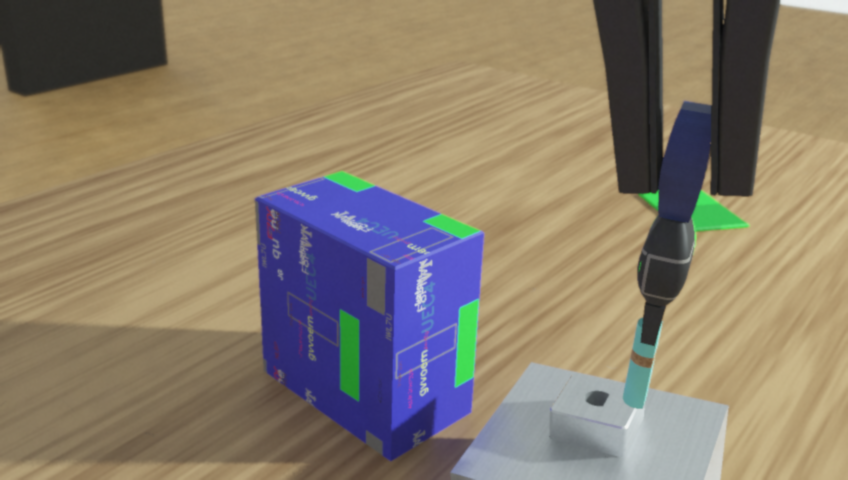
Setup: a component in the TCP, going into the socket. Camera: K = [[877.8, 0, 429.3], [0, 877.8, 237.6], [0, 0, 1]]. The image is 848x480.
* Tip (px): (636, 400)
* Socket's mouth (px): (598, 398)
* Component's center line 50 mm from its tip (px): (679, 196)
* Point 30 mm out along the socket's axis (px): (603, 285)
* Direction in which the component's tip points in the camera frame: [-0.06, 0.89, 0.45]
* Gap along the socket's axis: 6.7 mm
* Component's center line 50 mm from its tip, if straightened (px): (650, 190)
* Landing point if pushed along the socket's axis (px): (634, 426)
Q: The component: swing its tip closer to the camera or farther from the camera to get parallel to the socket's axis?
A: Closer
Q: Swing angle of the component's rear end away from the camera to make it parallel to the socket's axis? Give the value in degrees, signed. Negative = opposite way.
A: 2
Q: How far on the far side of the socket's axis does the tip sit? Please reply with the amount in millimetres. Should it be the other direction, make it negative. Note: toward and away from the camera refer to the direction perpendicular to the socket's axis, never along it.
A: -9.8
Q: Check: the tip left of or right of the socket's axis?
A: Right
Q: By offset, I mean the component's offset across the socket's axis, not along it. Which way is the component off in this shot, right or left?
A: It's off to the right.
